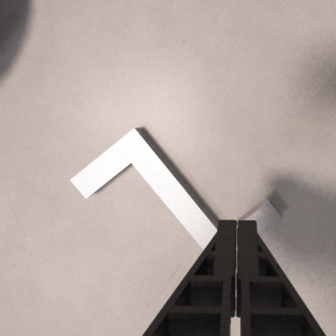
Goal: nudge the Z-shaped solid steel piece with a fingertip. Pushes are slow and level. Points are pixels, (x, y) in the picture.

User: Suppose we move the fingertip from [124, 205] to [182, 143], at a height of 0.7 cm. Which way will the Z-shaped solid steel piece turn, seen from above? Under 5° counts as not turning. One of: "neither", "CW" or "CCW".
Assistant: CW
